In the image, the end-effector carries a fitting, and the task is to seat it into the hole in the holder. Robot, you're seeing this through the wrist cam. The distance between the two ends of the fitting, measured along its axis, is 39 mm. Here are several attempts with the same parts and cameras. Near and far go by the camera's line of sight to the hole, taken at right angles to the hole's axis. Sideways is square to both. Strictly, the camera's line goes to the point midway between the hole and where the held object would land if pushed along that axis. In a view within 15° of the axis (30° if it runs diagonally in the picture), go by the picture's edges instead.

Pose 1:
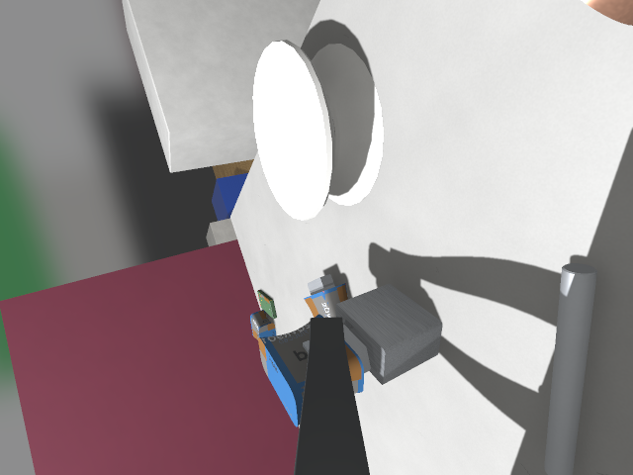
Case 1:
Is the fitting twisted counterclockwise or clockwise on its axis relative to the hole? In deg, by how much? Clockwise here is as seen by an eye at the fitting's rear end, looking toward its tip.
0°
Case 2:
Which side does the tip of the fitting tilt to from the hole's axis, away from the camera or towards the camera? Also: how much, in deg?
0°
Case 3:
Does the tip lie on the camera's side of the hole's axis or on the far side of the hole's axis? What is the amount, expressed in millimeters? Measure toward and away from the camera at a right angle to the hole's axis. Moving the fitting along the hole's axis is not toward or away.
0.0 mm
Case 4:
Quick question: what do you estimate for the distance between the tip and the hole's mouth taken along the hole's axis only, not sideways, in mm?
1.7

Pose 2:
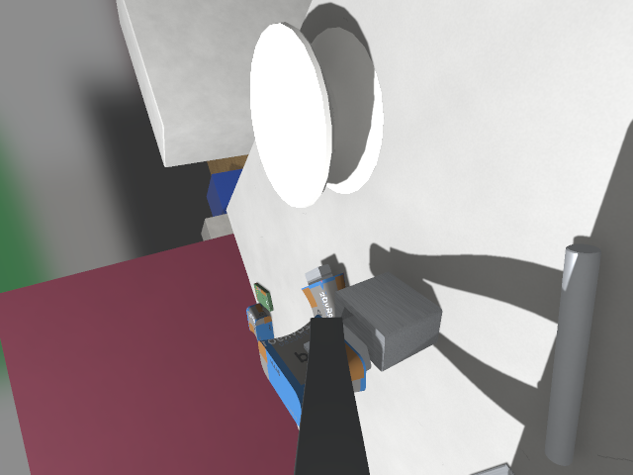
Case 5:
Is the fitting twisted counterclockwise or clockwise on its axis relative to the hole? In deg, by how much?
1° counterclockwise
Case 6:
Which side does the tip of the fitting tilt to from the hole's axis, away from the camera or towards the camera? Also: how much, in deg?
1° away
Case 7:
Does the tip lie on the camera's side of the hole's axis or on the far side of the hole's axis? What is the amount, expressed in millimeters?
3.9 mm to the far side
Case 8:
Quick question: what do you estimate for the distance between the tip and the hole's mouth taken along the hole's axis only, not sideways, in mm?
1.9

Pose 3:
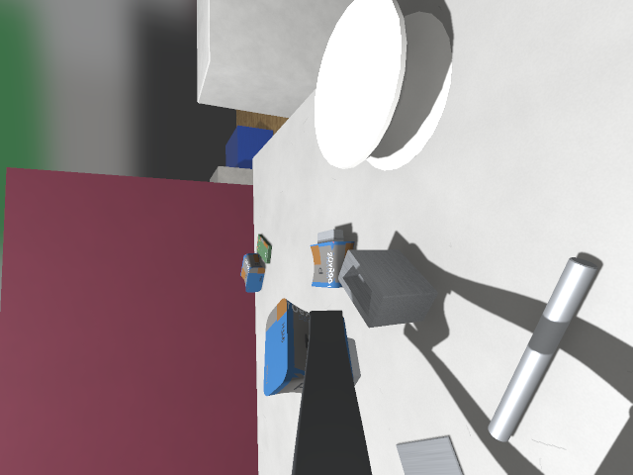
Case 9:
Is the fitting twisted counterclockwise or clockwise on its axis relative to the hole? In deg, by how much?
13° clockwise
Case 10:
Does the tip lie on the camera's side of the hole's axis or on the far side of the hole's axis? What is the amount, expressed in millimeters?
2.6 mm to the camera's side
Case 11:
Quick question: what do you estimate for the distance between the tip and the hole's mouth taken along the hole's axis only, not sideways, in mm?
10.7

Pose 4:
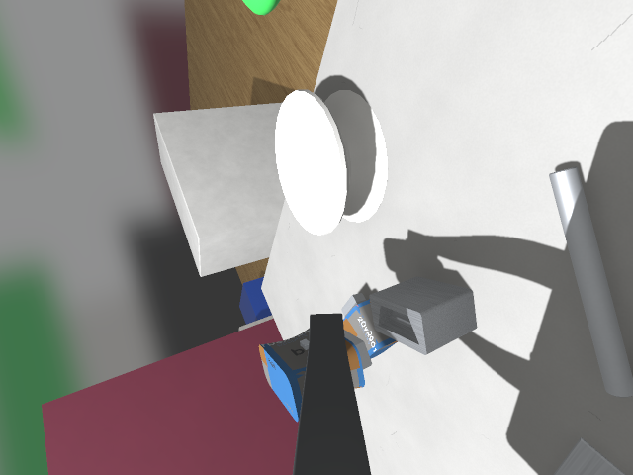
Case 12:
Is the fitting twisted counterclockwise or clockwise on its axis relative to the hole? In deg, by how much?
1° clockwise
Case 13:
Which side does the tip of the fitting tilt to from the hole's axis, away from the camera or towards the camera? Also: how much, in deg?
1° towards
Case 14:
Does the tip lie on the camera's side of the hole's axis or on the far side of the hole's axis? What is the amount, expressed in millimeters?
3.6 mm to the far side
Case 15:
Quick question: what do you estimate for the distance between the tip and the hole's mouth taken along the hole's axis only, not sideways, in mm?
22.6

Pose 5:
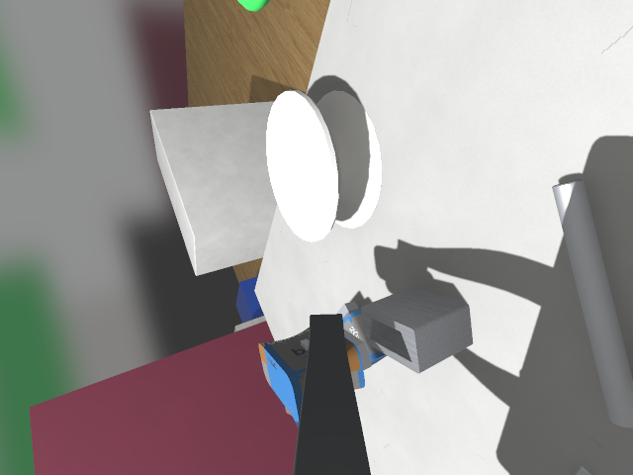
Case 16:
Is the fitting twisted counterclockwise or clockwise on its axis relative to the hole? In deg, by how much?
2° clockwise
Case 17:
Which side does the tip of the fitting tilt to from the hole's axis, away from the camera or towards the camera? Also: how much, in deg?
0°
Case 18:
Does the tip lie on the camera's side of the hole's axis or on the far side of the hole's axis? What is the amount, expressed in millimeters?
7.2 mm to the far side
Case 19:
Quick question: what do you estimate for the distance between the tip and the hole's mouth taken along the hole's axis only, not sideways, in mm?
13.0

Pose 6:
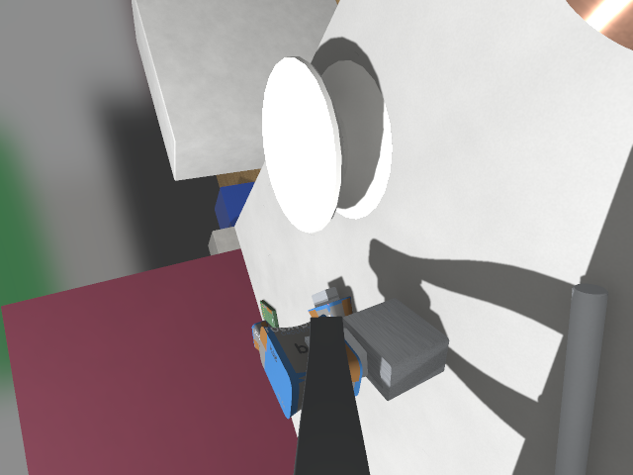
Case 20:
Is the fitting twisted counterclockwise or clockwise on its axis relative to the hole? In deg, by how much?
1° clockwise
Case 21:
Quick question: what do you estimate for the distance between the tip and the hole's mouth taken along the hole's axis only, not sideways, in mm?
2.4

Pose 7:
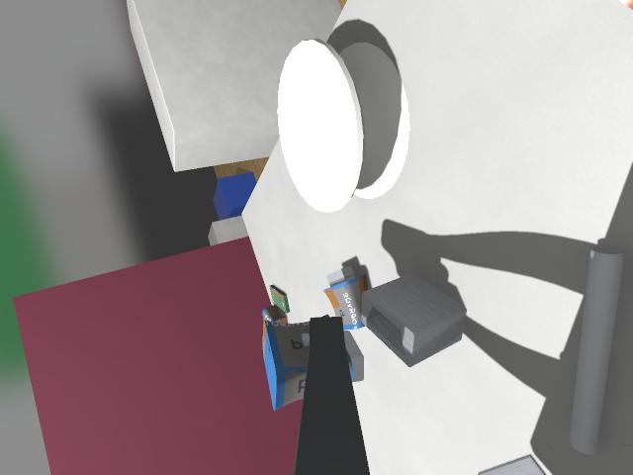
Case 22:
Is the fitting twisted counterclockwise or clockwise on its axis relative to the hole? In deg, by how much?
1° counterclockwise
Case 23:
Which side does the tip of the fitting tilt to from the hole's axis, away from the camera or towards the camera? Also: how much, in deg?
3° towards
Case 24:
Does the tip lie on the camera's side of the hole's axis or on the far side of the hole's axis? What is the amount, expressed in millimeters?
0.6 mm to the camera's side
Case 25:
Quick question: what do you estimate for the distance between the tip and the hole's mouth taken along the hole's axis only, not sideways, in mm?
19.9

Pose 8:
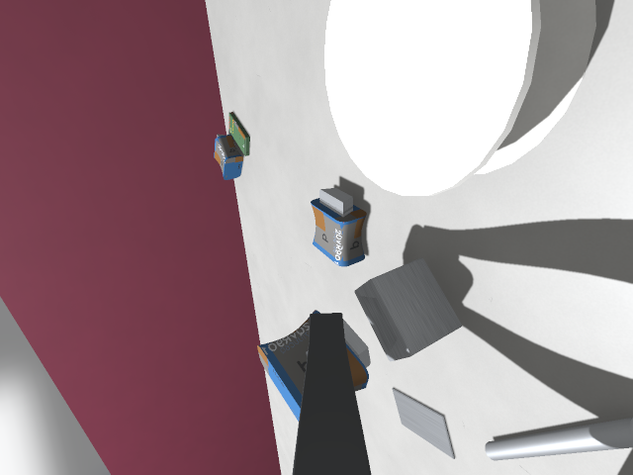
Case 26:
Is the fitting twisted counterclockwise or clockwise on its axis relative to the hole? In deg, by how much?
24° counterclockwise
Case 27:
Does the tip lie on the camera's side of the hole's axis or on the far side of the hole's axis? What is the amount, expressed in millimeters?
2.7 mm to the far side
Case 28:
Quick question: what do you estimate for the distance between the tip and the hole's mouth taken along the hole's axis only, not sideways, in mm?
14.7
